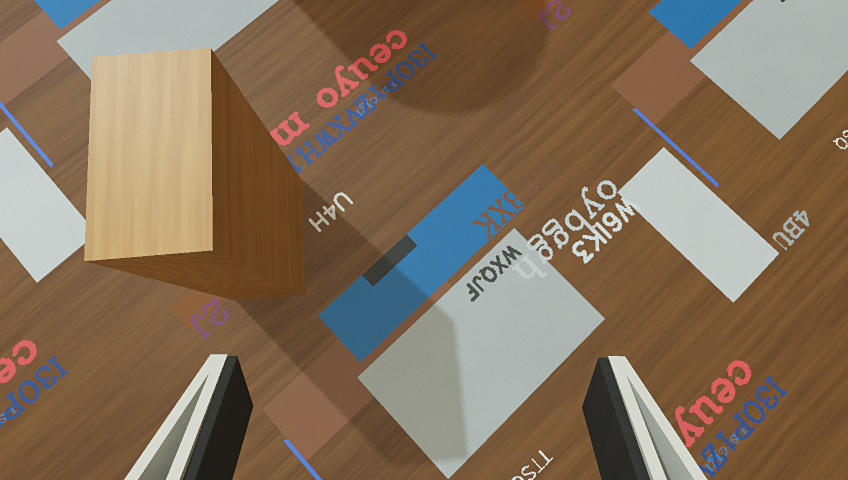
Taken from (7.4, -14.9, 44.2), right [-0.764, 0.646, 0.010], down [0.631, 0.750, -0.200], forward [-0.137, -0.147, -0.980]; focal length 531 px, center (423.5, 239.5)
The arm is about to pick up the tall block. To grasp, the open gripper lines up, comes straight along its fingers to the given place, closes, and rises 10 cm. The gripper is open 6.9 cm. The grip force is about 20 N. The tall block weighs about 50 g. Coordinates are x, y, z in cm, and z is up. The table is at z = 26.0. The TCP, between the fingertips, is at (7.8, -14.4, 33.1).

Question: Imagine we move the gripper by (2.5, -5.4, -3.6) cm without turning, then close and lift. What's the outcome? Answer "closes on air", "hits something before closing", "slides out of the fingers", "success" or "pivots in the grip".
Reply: success
